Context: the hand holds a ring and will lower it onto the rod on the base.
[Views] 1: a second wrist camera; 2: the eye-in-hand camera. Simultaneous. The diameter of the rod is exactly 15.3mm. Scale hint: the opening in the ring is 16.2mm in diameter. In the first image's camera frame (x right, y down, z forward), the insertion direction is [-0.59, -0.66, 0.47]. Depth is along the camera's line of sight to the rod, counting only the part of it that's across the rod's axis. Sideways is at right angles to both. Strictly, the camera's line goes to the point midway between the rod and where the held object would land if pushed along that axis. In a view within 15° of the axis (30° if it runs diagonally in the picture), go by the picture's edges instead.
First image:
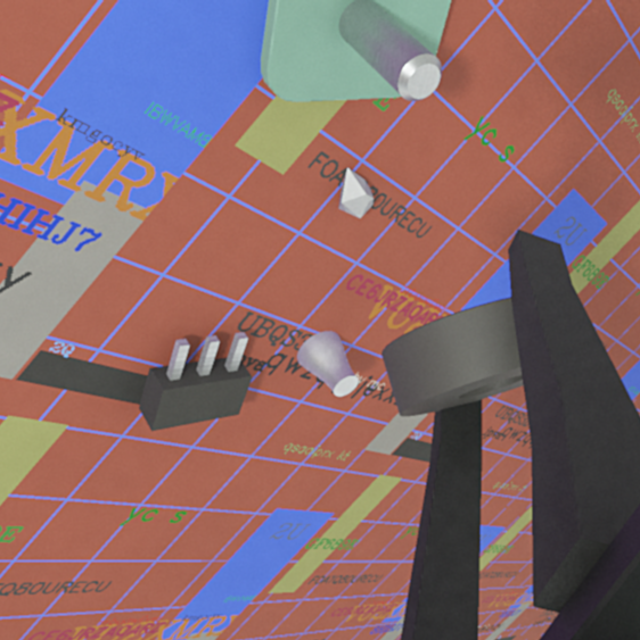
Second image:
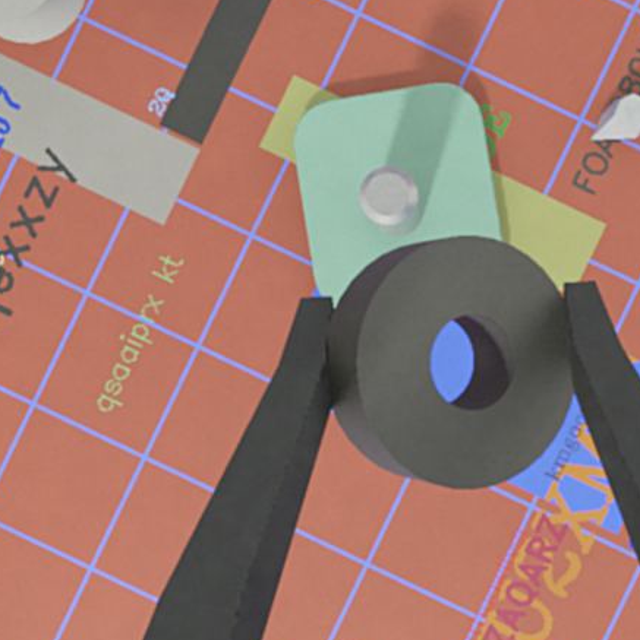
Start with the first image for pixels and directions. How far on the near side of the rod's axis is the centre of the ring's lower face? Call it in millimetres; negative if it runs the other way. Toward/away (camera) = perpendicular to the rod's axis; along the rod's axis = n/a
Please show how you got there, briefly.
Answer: Leading end at (474, 325), rod at (423, 81)
Gap along the axis ≈ 87.8 mm
Pushed straight on, it lands at (287, 114)
Its miss has a component of 74.3 px to the near side
Scale that way ≈ 2.7 px/mm
Offset = 74.3 / 2.7 = 27.5 mm
=> 27.5

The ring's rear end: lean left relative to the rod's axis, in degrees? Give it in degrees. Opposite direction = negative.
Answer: 25

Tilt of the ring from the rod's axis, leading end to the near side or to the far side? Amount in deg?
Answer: Near side, 17 deg
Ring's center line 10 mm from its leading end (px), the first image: (488, 368)
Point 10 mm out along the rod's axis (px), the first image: (442, 99)
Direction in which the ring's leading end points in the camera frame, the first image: [-0.30, -0.94, 0.14]
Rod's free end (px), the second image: (387, 194)
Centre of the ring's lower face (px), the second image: (434, 360)
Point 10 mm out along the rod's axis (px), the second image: (384, 189)
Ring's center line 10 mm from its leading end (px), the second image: (461, 361)
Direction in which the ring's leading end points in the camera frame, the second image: [-0.50, 0.01, 0.87]
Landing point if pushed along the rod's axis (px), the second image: (446, 352)

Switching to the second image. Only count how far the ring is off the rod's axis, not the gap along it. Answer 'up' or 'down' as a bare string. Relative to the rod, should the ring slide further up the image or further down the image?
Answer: up

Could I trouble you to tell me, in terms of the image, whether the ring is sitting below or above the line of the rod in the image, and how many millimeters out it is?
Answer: Below, 40.9 mm
